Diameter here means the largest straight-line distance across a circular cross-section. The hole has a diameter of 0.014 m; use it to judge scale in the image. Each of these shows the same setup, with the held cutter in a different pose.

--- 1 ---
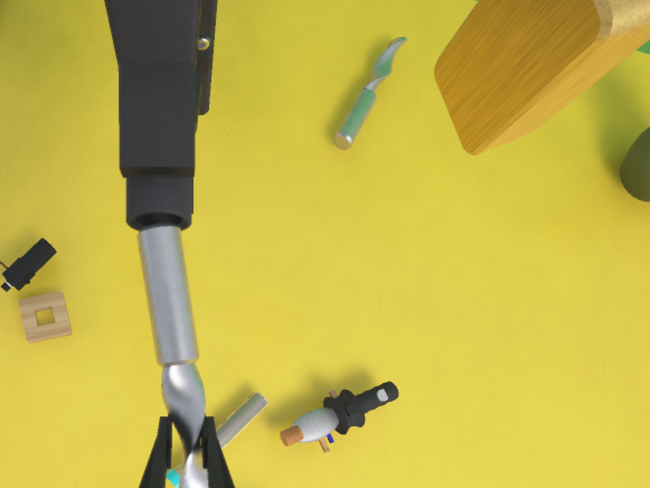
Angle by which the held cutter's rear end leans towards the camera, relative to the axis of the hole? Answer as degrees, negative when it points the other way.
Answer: -4
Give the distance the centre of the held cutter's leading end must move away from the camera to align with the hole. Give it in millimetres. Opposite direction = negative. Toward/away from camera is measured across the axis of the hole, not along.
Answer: 3.4
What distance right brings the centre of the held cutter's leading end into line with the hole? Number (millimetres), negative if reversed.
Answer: 0.3
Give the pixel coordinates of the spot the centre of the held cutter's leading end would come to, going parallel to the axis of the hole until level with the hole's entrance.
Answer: [157, 219]
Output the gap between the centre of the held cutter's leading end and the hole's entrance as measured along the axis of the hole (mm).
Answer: 2.6

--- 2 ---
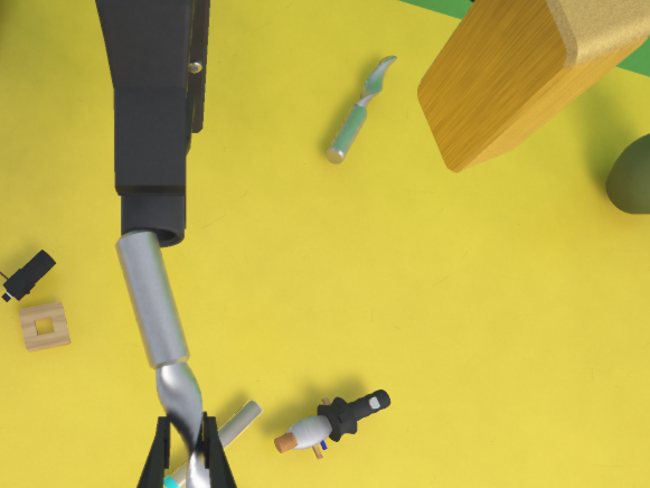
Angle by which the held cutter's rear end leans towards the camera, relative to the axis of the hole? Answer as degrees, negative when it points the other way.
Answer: -1
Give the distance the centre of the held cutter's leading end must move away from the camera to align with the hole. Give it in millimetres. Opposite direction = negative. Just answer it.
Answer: 5.4
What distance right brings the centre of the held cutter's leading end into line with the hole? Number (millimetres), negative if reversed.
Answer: 5.5
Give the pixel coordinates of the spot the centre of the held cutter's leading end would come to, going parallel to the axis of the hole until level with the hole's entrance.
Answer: [134, 231]
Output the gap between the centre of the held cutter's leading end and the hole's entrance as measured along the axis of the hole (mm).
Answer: 1.6

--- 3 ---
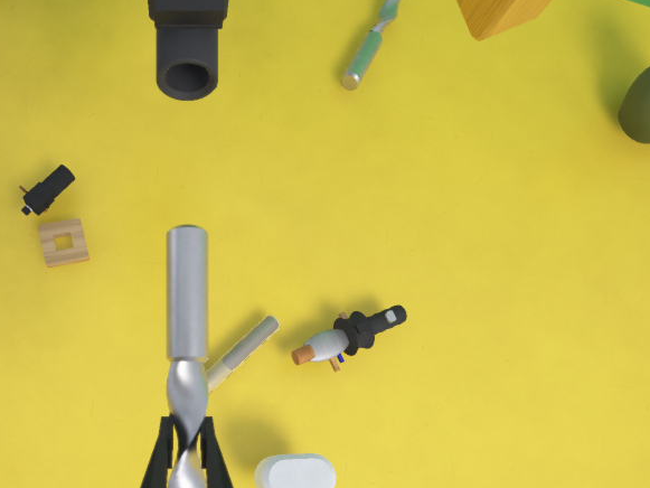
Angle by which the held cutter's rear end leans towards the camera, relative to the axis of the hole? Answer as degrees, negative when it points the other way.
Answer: 0
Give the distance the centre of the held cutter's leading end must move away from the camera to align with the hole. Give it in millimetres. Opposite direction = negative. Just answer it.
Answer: 6.5
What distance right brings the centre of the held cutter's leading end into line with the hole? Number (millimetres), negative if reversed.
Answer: -0.1
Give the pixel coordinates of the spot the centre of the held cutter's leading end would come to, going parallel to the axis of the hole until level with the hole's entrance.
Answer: [187, 67]
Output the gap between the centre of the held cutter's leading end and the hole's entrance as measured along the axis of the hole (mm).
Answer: 48.4

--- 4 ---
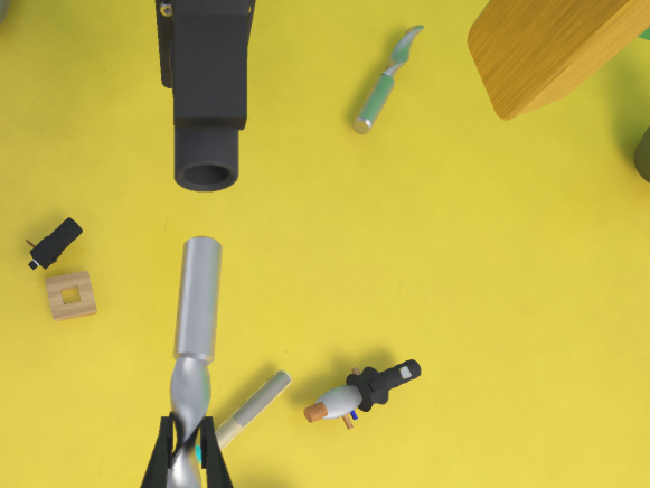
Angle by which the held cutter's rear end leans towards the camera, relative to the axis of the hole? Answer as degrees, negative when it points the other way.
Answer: 11
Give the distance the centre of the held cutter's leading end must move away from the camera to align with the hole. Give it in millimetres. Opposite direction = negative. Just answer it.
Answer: -10.0
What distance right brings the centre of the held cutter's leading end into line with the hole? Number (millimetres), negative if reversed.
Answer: 0.9
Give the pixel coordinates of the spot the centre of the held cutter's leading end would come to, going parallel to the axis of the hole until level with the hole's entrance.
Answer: [203, 193]
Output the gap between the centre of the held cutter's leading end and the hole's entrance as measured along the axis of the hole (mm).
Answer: 16.3

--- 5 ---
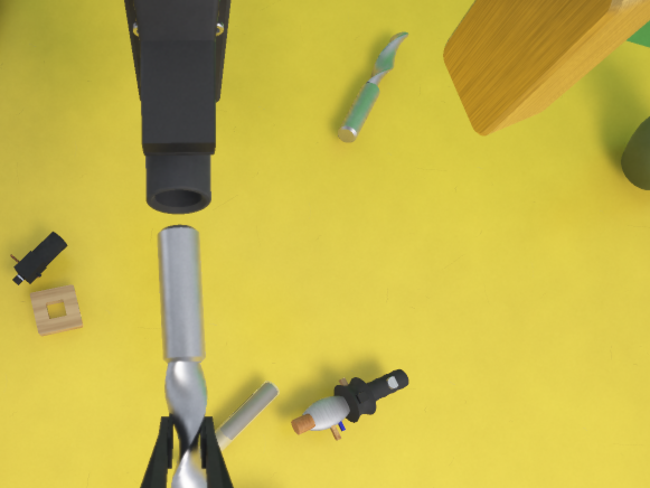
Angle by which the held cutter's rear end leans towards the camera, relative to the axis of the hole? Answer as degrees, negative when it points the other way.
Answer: 0
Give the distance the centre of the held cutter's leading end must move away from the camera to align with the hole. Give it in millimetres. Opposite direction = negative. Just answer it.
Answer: 0.0
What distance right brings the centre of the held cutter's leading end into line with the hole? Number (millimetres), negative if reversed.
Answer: 0.3
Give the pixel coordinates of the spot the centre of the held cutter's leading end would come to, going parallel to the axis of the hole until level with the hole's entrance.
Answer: [177, 202]
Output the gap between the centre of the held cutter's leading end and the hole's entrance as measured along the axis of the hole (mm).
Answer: 8.5
